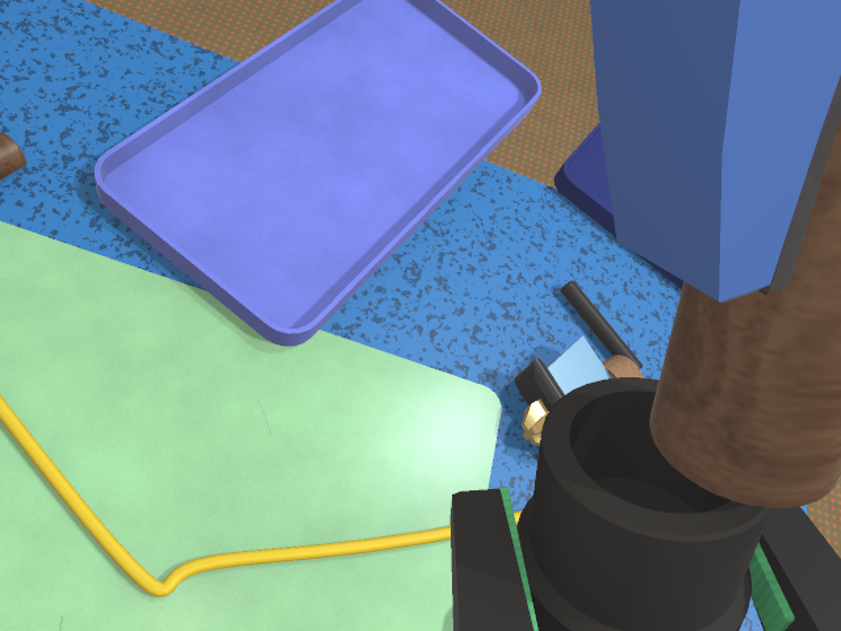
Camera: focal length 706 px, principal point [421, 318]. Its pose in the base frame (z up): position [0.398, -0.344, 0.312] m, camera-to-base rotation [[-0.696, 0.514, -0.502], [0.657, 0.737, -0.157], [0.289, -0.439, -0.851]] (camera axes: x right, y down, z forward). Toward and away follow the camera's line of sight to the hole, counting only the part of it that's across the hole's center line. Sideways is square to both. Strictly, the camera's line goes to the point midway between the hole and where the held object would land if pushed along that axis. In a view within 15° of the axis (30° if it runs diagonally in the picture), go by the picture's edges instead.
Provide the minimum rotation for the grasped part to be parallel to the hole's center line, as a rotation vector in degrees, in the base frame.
[0, 1, 1]

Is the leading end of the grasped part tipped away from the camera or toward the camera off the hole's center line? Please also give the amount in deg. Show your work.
If it were straight, the grasped part would be seen about 51° from end-on
It's seen about 52° from end-on
Its rear end leans 52 - 51 = 1° away from the camera, so its leading end points toward the camera
So: Toward, 1°

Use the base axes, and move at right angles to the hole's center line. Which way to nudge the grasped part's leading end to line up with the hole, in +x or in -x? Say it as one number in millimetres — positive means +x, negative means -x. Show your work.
Move right ≈ -7.4 mm, along [-0.28, 0.84, 0.47]
Move away from the camera ≈ -1.1 mm, along [-0.95, -0.17, -0.27]
x: -7.4 × -0.28 + -1.1 × -0.95 = 3.1 mm
So: 3.1

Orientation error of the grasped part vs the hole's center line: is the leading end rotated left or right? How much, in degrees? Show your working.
Leading end at [739, 443]
20 mm back along its center line: [801, 266]
If it were straight, that would be at [800, 268]
The difference has a component of 1.3 px right
At about 13.32 px/mm, that's 1.3 / 13.32 = 0.1 mm
Its rear end leans asin(0.1 / 20) = 0° that way
So: 0°

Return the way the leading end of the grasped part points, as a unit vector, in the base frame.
[0.17, 0.52, -0.83]
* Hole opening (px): [656, 446]
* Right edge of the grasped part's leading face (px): [832, 473]
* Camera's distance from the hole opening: 7.9 cm
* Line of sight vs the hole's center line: 49°
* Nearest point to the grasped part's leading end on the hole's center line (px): [661, 426]
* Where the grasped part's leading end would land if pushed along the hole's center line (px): [733, 463]
